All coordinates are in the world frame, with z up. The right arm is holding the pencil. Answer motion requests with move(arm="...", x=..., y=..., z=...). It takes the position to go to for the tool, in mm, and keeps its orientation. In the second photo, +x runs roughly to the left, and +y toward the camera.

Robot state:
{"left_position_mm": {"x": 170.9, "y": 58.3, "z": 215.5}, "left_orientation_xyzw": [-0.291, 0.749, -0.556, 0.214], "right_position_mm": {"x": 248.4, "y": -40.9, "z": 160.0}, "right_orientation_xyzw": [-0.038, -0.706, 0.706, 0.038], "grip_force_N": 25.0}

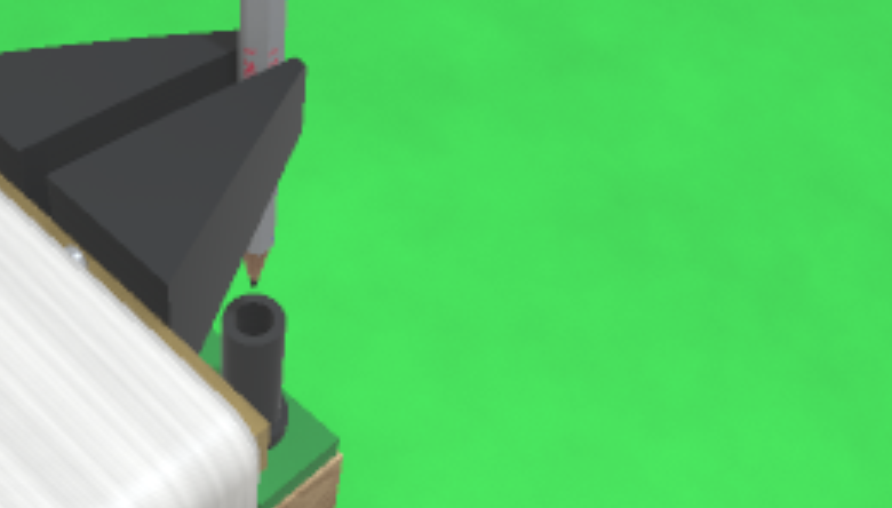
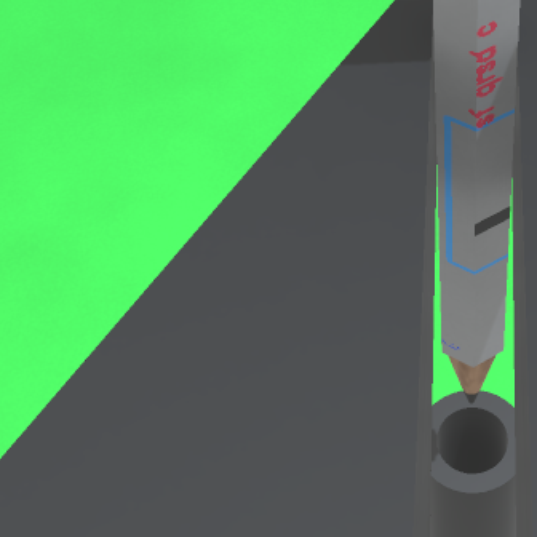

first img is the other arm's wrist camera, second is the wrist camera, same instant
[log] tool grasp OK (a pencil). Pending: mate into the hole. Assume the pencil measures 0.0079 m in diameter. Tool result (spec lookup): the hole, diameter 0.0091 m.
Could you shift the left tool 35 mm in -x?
move(arm="left", x=135.9, y=58.3, z=215.5)

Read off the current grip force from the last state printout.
25.0 N

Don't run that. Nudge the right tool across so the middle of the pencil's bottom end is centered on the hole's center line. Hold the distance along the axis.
move(arm="right", x=248.2, y=-41.2, z=160.0)
